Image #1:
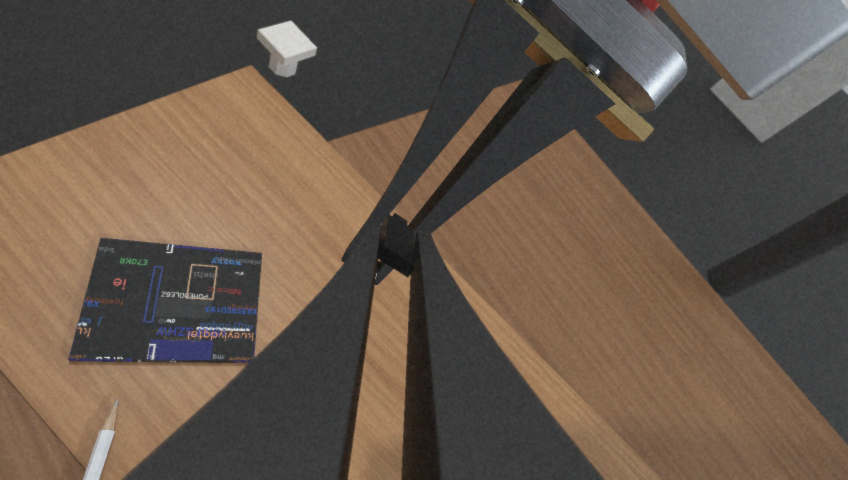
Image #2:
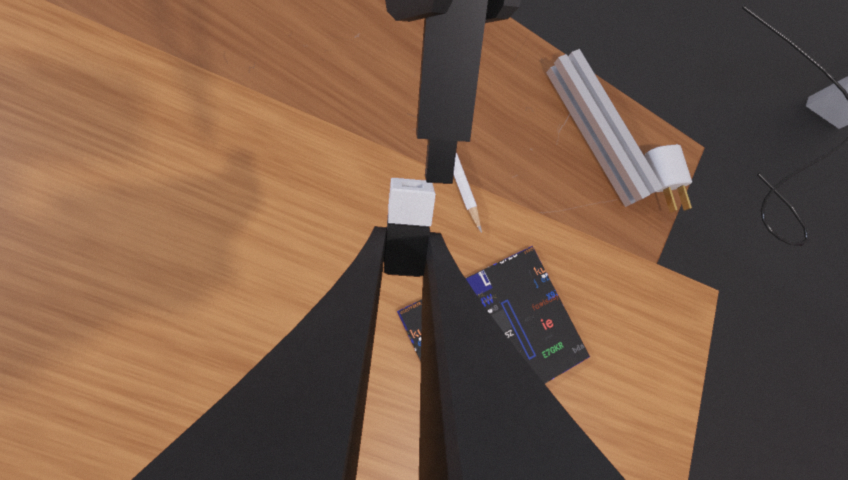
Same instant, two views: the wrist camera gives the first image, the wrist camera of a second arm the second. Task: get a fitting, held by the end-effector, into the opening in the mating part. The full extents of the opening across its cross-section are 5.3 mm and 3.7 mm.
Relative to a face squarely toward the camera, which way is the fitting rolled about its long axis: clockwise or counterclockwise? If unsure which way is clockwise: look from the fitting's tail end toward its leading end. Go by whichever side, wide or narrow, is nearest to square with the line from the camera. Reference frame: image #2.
counterclockwise
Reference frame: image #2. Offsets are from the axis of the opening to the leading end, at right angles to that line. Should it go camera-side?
No.
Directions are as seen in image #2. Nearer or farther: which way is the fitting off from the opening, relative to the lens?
Nearer
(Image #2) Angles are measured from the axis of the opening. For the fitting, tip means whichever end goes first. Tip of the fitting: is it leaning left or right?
Right.
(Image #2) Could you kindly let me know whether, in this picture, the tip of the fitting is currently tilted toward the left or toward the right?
The tip is tilted toward the right.
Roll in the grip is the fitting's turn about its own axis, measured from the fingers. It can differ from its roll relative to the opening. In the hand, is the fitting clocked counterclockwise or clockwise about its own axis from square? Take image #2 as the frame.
clockwise
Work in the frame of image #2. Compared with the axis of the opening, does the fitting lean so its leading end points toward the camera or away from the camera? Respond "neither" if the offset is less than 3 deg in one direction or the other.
neither
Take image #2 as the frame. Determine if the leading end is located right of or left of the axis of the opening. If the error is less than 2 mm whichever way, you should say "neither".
right
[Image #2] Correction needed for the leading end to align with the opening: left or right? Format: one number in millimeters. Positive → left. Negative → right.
+5.2
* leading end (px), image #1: (398, 220)
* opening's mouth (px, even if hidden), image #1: (355, 283)
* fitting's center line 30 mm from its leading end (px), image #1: (396, 249)
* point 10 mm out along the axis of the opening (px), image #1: (351, 294)
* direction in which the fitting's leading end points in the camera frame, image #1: [-0.04, -0.29, 0.96]
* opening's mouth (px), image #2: (412, 184)
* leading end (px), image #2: (438, 180)
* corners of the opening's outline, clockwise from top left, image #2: (401, 181), (422, 183), (423, 188), (402, 186)
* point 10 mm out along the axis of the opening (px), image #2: (417, 144)
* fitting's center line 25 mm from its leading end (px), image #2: (453, 28)
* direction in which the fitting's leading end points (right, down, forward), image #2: [-0.08, 0.90, 0.43]
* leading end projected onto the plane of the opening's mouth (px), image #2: (430, 237)
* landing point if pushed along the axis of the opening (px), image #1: (399, 212)
